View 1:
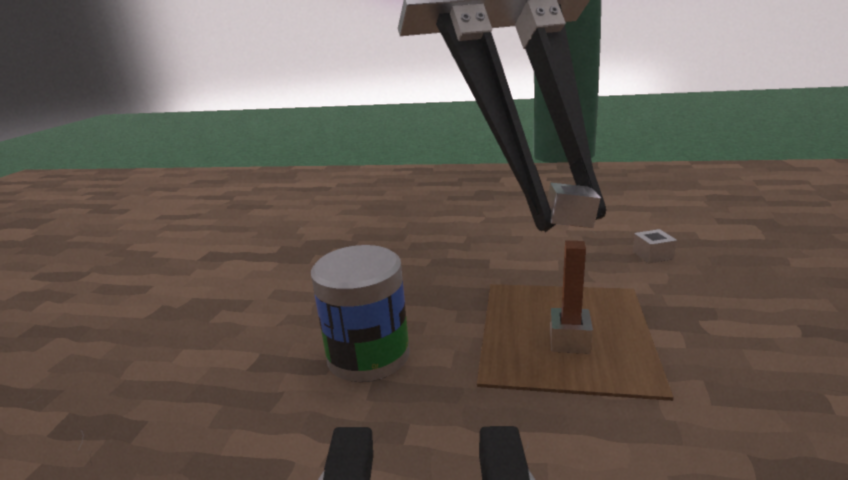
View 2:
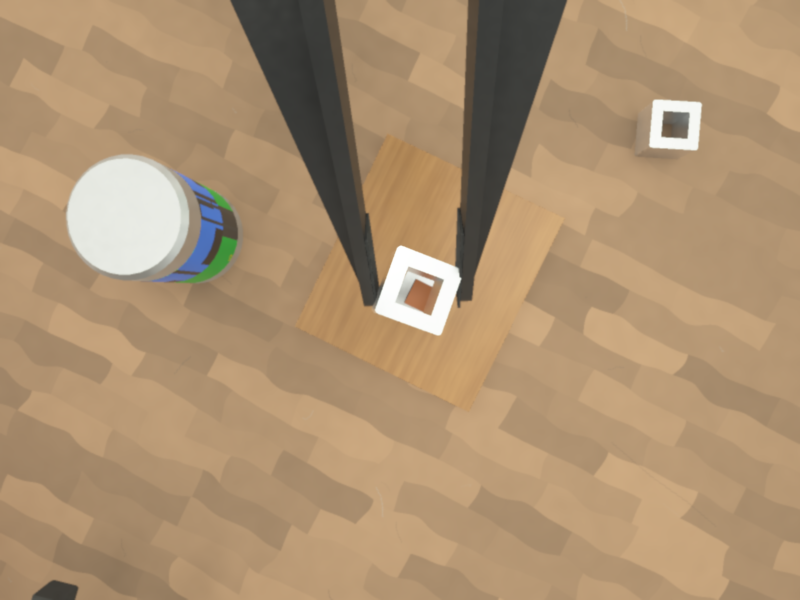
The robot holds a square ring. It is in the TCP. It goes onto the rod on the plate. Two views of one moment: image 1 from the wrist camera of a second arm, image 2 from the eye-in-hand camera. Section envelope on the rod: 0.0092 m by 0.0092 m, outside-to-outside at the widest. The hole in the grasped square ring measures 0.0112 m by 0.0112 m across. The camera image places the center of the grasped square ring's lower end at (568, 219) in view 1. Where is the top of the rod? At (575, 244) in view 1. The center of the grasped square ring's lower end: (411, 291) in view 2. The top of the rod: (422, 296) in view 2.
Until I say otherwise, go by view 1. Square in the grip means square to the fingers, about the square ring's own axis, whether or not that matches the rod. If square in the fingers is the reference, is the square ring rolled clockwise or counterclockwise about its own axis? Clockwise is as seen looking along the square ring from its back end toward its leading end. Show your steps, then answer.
Across its leading end, its midline runs from (547, 217) to (589, 221)
Square in the fingers, that would run from (550, 219) to (585, 219)
So it's rolled about 23° clockwise
=> clockwise
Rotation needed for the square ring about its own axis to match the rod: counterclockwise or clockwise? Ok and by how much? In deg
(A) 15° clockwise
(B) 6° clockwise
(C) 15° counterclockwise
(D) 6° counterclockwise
B
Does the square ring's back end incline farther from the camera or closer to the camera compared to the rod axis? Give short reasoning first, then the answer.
If it were straight, the square ring would be seen about 68° from end-on
It's seen about 74° from end-on
Its back end leans 74 - 68 = 6° farther from the camera, so its leading end points closer to the camera
=> farther
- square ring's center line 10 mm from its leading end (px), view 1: (572, 199)
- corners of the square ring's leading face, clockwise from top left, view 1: (544, 211), (584, 215), (594, 228), (550, 223)
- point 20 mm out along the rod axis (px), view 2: (423, 297)
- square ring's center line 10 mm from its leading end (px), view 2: (416, 291)
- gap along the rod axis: 13.2 mm
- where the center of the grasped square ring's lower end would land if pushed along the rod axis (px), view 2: (412, 291)
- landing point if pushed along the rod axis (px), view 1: (567, 244)
